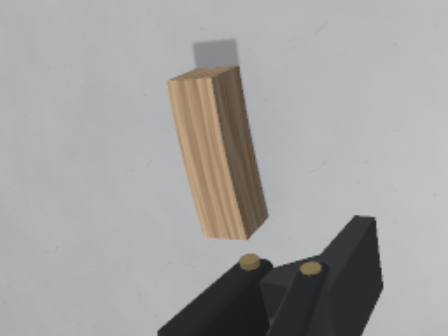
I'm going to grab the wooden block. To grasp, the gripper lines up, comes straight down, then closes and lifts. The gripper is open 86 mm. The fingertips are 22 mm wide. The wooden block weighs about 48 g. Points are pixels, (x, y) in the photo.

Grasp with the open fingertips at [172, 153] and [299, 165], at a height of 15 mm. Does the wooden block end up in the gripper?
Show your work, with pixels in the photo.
Way in: clear.
The fingers overlap it by 13 mm from their tips.
Width at the pads: 30 mm
Once gripped, the pads press on it head-on.
Weight: about 48 g
Center of mass: [218, 153], 3 mm horizontally from the middle of where it's gripped
The pads can hold that.
Answer: Yes
